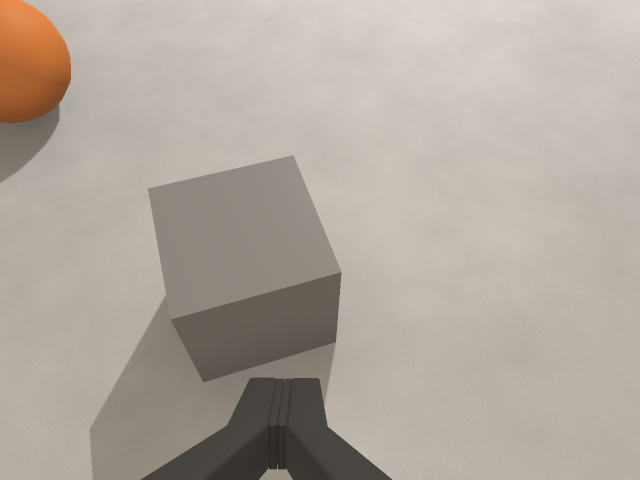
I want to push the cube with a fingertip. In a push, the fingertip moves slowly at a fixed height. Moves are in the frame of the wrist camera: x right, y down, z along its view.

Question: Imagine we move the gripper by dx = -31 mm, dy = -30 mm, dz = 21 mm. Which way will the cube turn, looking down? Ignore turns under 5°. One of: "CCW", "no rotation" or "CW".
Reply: CW

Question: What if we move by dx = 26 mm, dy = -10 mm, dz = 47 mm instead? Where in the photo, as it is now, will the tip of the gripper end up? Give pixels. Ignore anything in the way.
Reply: (356, 337)

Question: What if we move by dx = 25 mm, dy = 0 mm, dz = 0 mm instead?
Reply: (363, 397)

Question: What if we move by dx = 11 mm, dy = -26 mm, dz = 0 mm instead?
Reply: (320, 314)
